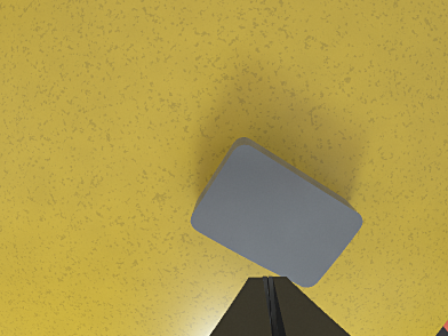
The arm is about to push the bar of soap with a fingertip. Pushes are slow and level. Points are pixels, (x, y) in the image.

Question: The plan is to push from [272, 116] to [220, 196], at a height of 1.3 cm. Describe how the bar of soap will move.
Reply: It slides, and turns counterclockwise by about 45° (seen from above).
